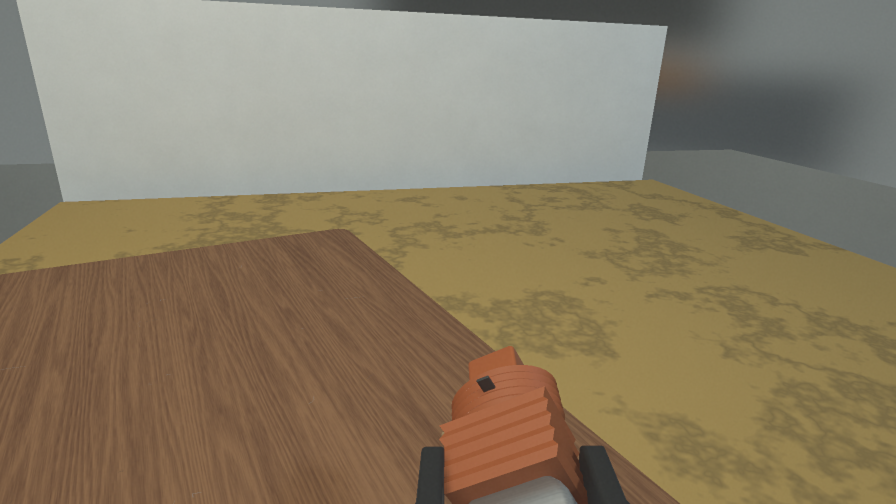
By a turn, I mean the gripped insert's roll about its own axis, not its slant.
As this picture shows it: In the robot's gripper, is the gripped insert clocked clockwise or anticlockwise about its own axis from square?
anticlockwise

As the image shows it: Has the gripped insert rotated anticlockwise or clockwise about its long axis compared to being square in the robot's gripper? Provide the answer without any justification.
anticlockwise

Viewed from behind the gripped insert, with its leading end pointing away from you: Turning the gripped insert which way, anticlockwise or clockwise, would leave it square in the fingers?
clockwise
